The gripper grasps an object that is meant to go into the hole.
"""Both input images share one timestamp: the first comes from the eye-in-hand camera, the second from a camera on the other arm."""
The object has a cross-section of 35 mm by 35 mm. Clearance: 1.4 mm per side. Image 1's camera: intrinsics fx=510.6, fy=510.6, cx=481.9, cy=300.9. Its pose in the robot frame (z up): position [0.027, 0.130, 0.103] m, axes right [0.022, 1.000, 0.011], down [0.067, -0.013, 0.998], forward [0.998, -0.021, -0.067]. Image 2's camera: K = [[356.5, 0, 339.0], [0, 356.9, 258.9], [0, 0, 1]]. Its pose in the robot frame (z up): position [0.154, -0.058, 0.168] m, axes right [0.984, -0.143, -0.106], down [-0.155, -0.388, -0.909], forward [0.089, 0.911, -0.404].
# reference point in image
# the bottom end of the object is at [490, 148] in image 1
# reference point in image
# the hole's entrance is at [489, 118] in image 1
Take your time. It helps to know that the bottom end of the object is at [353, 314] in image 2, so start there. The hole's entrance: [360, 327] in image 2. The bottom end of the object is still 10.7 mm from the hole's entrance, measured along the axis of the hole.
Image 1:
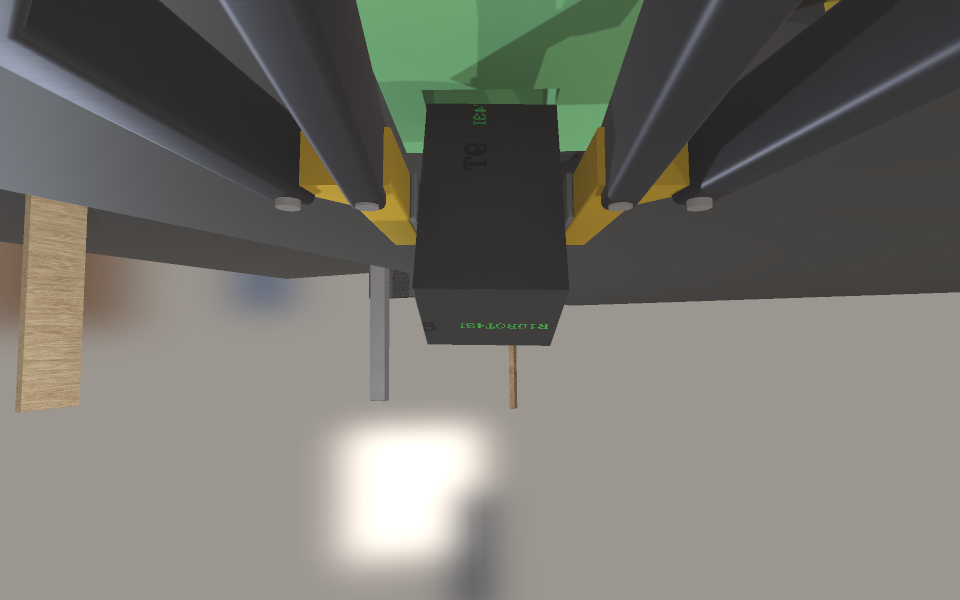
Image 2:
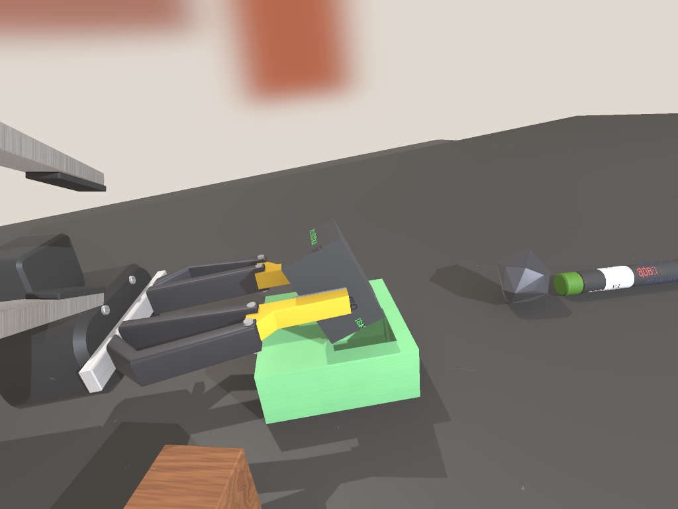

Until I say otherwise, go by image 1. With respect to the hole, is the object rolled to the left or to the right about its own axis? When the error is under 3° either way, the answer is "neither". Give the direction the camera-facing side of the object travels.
neither

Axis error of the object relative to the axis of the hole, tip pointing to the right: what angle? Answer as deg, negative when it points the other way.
0.9

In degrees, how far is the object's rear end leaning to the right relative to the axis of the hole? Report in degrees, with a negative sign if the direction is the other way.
-0.9

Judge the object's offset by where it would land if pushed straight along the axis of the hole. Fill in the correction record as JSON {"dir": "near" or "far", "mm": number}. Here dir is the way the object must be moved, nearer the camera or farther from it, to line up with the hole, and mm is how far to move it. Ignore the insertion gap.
{"dir": "far", "mm": 3}

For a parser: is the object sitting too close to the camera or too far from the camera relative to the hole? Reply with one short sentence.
It is too close to the camera.

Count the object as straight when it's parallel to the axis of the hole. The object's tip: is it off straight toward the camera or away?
Away, by 21.6°.

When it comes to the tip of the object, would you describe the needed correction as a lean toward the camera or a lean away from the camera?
Toward
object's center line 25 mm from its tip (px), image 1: [490, 217]
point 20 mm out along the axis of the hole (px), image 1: [490, 182]
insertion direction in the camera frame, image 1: [-0.01, -1.00, 0.07]
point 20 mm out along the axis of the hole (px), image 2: [357, 300]
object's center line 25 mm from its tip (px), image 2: [334, 284]
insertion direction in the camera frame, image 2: [0.11, 0.91, 0.40]
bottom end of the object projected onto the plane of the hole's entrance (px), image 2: [354, 328]
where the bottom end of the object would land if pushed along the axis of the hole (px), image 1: [490, 114]
